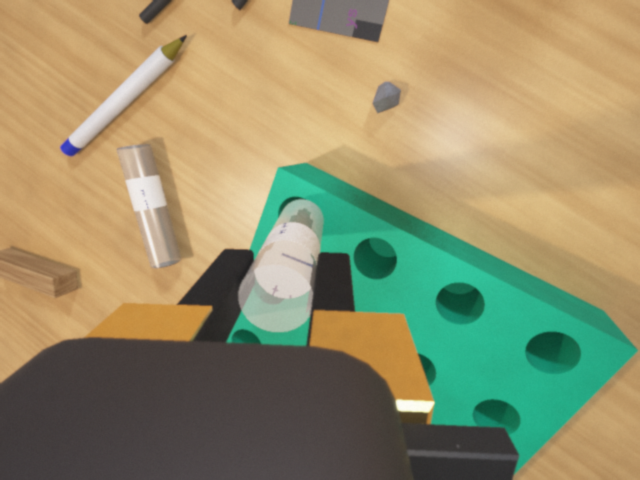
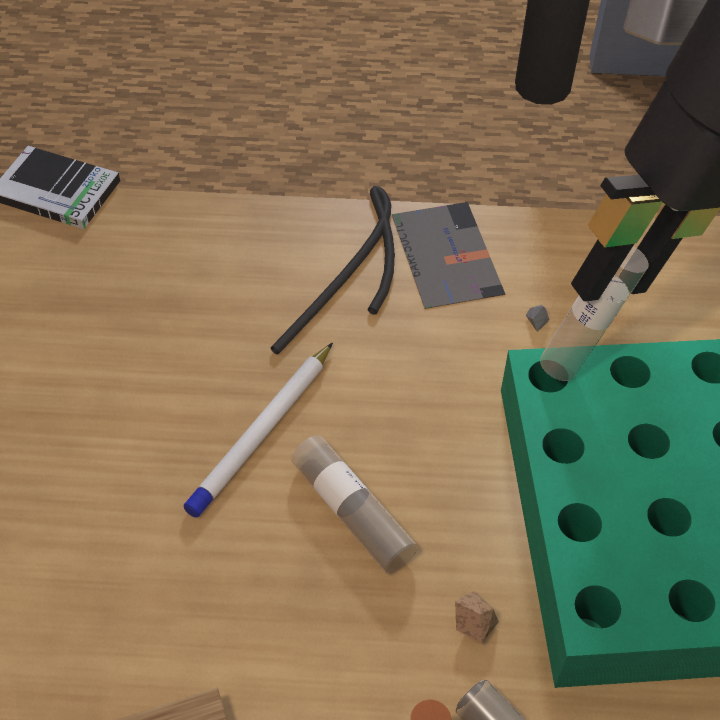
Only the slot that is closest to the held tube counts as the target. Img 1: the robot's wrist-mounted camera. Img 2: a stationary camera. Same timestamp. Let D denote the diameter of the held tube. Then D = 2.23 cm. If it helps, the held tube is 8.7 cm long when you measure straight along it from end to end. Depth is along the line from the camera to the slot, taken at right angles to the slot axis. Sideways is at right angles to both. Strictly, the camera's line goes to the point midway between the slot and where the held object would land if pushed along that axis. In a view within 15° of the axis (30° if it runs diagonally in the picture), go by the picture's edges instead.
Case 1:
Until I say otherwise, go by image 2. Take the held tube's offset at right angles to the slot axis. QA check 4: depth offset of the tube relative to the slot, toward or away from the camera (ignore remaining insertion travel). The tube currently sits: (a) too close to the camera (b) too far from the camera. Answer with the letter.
b
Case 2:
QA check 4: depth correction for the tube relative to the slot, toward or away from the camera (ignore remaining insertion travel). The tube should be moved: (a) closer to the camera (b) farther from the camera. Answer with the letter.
a
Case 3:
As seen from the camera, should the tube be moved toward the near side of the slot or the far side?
near
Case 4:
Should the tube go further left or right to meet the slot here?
left
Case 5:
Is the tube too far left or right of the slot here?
right
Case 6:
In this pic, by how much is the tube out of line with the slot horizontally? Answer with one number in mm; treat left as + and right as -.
-4 mm
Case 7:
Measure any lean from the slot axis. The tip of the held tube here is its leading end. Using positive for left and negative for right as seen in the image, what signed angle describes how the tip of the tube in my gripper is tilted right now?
14°
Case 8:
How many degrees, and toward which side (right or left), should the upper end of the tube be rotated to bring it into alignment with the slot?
14° to the left
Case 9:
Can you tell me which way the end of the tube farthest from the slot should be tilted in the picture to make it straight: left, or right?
Left
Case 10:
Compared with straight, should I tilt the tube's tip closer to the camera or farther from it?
Farther from the camera.
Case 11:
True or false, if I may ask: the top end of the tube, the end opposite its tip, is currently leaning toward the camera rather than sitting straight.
False
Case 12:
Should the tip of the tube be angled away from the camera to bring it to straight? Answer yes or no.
yes
